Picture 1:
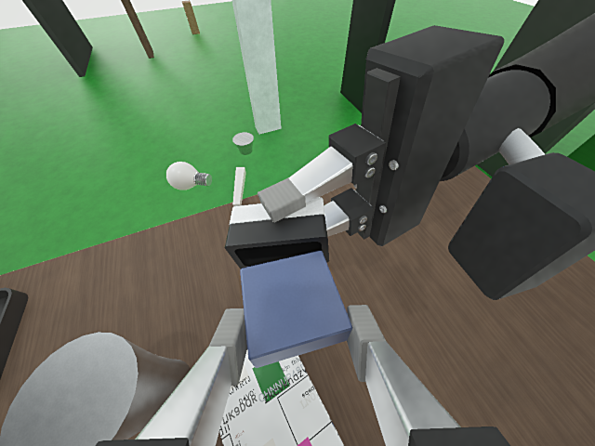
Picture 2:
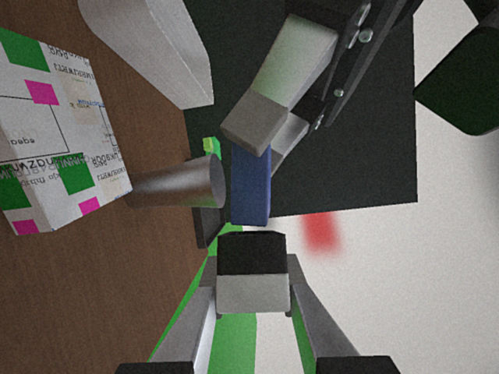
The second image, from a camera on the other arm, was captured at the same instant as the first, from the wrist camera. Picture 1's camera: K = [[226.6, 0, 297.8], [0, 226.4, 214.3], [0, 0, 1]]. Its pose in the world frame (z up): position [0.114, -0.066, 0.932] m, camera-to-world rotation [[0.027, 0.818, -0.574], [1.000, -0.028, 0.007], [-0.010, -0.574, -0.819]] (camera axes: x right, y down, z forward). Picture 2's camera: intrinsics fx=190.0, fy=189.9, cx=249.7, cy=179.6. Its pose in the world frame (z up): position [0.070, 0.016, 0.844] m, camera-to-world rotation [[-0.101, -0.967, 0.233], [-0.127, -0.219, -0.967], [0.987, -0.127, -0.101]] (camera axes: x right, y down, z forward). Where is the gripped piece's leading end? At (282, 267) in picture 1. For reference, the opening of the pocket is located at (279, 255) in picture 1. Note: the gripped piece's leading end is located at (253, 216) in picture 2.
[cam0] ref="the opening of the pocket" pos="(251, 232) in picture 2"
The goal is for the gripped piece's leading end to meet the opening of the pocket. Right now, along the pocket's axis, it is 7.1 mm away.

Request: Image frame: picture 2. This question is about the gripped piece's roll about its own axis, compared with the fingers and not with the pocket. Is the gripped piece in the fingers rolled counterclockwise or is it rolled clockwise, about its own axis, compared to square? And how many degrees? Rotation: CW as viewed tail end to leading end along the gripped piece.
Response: 1° counterclockwise
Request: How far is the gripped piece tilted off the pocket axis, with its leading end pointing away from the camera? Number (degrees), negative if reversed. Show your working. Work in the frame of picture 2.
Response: If it were straight, the gripped piece would be seen about 92° from end-on
It's seen about 78° from end-on
Its tail end leans 92 - 78 = 14° towards the camera, so its leading end points away from the camera
So: 14
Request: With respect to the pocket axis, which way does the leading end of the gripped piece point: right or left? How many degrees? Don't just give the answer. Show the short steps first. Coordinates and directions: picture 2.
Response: Leading end at (253, 216)
20 mm back along its center line: (254, 173)
If it were straight, that would be at (252, 175)
The difference has a component of 2.2 px right
At about 2.1 px/mm, that's 2.2 / 2.1 = 1.0 mm
Its tail end leans asin(1.0 / 20) = 3° that way, so its leading end points left
So: 3° left
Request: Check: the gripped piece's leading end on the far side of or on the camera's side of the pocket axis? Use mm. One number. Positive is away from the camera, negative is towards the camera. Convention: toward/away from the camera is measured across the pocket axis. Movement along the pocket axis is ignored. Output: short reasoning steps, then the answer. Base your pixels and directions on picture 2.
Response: Picture 2: leading end at (253, 216), pocket at (251, 232)
Picture 1: leading end at (282, 267), pocket at (279, 255)
Let g be the gap along the axis, d the offset away from picture 2's camera, and s the offset to the right in picture 2
s ≈ 1.4 mm
In picture 2 it looks 7.0 mm out along the axis: 1.0 g + 0.04 d = 7.0
In picture 1 it looks 1.5 mm across the axis (right is positive): -0.98 d - 0.2 s = 1.5
Solving: g = 7.1 mm, d = -1.8 mm
So: -1.8
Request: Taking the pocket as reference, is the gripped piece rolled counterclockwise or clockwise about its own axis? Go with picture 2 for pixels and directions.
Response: clockwise
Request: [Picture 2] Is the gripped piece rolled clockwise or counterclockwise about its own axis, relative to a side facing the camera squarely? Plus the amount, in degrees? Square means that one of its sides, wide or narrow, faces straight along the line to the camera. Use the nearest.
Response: 6° clockwise
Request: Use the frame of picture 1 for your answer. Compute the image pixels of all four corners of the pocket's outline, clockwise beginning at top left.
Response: (232, 249), (321, 240), (323, 260), (244, 267)
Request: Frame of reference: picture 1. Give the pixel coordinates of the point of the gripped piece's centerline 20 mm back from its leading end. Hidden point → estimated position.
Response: (293, 309)
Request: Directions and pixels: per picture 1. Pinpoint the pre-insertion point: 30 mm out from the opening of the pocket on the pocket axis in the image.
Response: (278, 322)
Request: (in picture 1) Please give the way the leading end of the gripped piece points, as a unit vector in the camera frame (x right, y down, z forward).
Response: [-0.25, -0.70, 0.67]
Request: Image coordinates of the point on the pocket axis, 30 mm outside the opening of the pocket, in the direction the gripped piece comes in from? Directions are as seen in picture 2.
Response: (249, 170)
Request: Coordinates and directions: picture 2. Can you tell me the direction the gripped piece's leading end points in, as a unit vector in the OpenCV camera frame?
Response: [-0.02, 1.00, 0.01]
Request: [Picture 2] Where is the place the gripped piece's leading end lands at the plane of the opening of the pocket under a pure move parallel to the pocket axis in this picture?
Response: (254, 232)
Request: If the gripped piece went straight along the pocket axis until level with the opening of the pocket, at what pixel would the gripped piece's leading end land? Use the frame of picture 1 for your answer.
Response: (283, 253)
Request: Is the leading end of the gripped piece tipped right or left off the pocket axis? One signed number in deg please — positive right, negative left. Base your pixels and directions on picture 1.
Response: -13
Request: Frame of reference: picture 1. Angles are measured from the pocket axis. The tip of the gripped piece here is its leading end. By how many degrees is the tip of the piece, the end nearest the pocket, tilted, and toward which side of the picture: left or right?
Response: 13° to the left
